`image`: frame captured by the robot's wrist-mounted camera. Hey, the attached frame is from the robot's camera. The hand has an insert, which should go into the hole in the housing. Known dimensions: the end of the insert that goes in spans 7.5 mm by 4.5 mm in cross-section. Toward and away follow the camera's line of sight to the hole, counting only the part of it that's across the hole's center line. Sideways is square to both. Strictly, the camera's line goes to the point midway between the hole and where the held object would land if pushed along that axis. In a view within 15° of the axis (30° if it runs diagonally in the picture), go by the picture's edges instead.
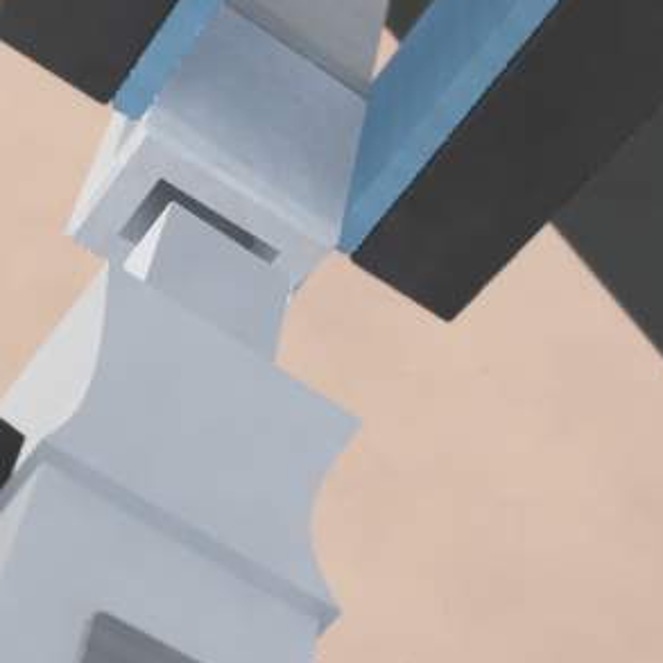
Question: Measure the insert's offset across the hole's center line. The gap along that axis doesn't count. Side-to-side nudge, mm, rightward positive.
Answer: -0.9 mm
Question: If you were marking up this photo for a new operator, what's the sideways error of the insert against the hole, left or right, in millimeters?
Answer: Right, 0.9 mm
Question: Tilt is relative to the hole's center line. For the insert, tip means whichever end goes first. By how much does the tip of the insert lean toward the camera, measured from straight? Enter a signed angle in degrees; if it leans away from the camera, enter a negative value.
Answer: -6°
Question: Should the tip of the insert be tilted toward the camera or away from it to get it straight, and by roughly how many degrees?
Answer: Toward the camera, 6°
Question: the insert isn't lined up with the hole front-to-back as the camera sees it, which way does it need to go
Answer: back, away from the camera
